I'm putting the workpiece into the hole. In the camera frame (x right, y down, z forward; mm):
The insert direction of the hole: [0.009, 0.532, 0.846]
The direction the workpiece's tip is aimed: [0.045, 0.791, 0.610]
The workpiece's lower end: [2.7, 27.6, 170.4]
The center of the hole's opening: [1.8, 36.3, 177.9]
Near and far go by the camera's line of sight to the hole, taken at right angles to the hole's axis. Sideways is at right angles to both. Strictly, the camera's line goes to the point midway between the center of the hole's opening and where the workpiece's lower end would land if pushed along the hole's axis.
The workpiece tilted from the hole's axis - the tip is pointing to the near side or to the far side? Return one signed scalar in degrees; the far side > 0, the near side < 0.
-20
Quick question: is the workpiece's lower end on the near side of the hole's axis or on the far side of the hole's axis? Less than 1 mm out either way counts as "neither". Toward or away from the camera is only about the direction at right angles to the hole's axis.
far side
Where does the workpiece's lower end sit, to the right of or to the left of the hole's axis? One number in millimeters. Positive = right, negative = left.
1.0
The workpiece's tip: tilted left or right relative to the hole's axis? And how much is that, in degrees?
right, 2°
